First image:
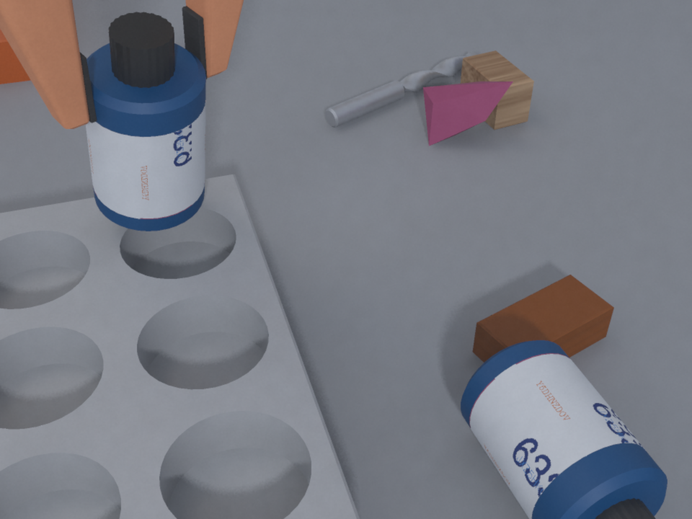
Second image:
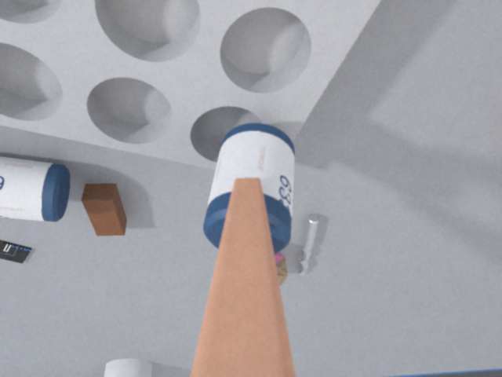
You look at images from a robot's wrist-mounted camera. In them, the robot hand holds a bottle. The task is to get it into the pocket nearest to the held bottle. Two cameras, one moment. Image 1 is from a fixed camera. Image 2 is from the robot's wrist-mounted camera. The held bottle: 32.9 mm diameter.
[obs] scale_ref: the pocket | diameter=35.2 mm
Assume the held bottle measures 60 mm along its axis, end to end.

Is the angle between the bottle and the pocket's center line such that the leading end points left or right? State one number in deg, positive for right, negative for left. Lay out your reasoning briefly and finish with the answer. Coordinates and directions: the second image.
Leading end at [258, 148]
10 mm back along its center line: [256, 164]
If it were straight, that would be at [260, 164]
The difference has a component of 4.3 px left
At about 2.31 px/mm, that's 4.3 / 2.31 = 1.9 mm
Its tail end leans asin(1.9 / 10) = 11° that way, so its leading end points right
=> 11

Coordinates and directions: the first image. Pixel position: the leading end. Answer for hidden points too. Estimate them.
[150, 196]

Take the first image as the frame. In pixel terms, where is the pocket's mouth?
[178, 240]

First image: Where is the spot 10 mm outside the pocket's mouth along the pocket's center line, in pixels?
[174, 214]

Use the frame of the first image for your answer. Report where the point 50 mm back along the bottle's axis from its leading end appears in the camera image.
[143, 62]

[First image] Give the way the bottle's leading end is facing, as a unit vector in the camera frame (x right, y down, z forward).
[-0.13, 0.66, 0.74]

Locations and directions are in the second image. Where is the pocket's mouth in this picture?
[228, 137]

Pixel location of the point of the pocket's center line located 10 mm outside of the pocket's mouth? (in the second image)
[229, 152]

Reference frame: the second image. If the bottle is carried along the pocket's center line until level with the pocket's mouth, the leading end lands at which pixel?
[256, 134]

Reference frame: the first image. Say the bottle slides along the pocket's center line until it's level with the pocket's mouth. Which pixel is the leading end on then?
[154, 221]
